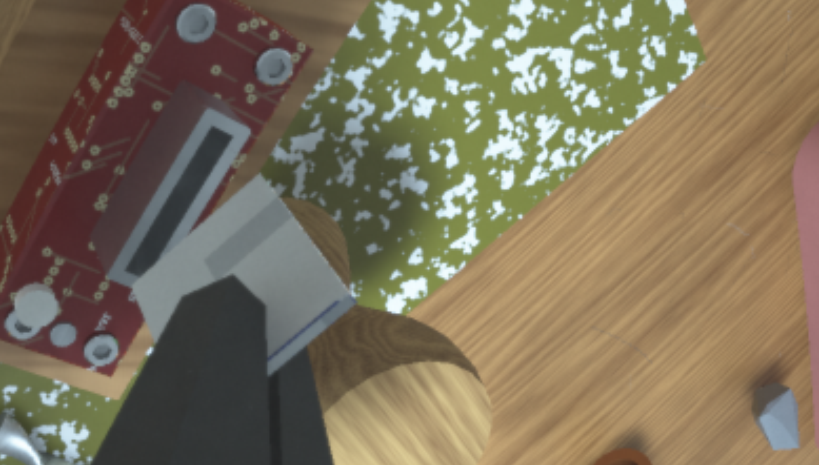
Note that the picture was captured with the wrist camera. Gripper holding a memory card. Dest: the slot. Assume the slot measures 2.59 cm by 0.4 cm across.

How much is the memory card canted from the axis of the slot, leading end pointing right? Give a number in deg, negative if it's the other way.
1
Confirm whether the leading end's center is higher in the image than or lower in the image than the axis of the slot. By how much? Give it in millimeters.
0.0 mm
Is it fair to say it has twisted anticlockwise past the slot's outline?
No
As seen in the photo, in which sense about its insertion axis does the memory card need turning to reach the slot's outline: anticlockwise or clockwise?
anticlockwise
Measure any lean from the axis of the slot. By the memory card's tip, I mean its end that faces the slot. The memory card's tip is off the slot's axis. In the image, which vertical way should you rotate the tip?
Down
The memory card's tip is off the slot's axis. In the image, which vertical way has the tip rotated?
Up
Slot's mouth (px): (177, 204)
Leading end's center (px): (198, 233)
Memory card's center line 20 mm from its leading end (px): (241, 309)
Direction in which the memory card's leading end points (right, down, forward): [-0.35, -0.59, 0.73]
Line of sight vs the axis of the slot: 29 degrees
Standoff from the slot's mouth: 10.1 mm
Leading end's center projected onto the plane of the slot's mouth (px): (179, 203)
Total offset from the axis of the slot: 0.2 mm
